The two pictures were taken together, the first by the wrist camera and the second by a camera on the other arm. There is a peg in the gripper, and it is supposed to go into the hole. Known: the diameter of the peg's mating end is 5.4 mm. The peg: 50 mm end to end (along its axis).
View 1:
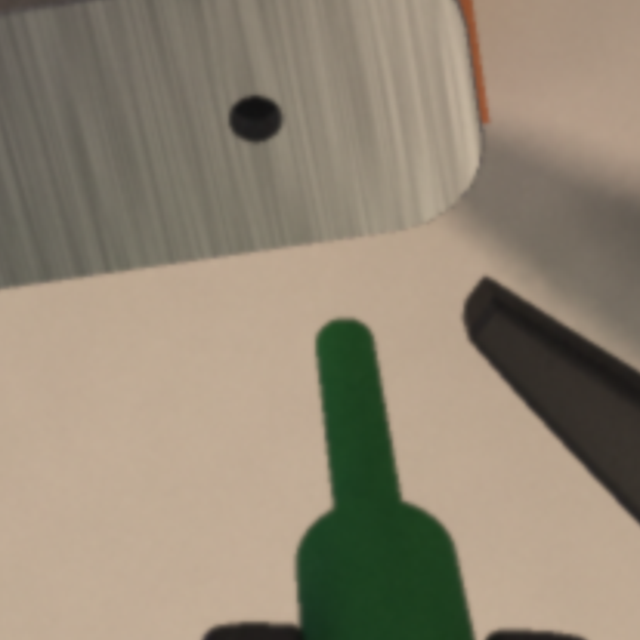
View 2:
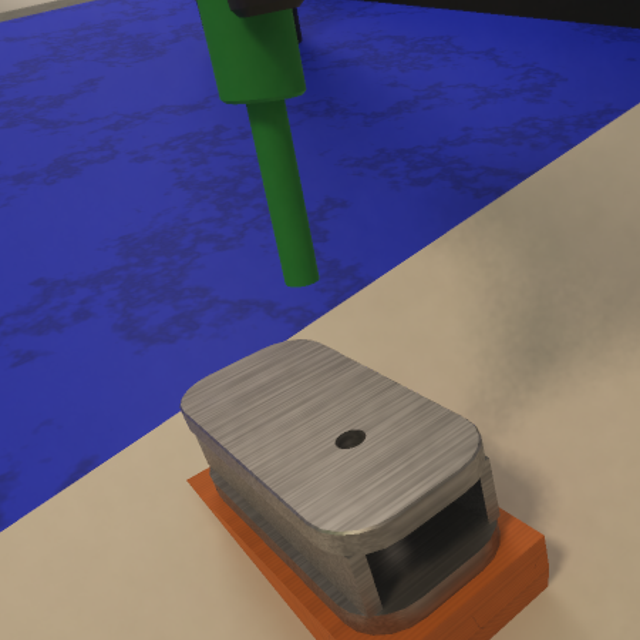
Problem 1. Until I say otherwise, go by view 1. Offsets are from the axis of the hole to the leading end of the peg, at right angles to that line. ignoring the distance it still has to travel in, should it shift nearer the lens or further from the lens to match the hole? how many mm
nearer the lens, 2.1 mm
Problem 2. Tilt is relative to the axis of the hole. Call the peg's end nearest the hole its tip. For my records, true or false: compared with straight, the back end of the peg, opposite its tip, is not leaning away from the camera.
True
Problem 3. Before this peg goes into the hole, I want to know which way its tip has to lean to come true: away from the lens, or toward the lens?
Toward the lens
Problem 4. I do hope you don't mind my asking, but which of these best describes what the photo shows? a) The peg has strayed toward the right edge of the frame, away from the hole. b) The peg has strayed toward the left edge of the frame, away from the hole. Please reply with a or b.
a
